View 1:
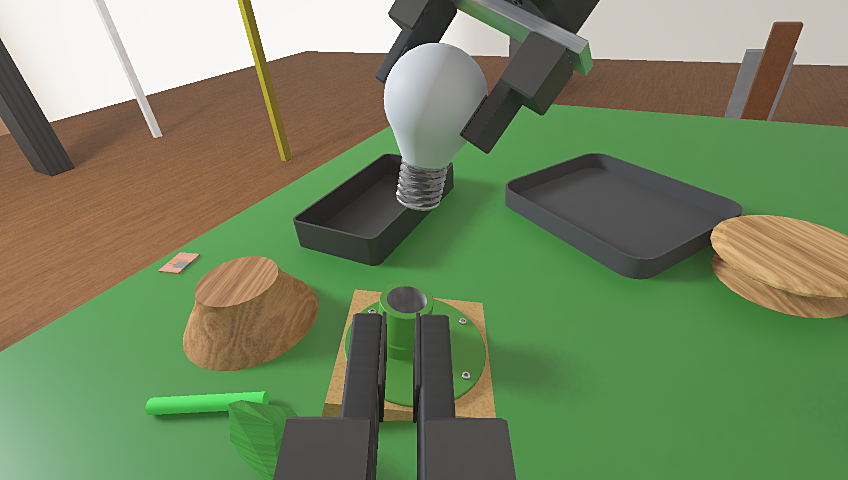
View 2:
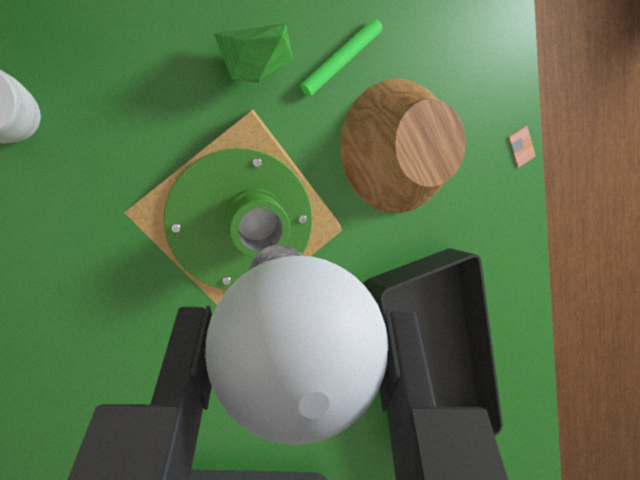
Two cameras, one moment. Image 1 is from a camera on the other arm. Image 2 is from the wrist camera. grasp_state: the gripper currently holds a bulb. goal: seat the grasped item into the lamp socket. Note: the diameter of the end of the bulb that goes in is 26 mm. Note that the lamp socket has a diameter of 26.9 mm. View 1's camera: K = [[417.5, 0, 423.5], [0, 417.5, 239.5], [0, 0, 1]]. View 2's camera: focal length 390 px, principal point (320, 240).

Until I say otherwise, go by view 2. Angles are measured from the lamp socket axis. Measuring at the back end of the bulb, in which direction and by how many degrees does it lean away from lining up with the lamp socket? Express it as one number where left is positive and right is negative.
+3°

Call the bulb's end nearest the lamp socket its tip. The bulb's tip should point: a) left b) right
a

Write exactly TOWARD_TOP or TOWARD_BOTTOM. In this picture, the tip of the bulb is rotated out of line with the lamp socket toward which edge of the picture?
TOWARD_TOP

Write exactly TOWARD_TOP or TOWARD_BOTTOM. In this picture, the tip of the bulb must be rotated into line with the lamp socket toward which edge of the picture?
TOWARD_BOTTOM
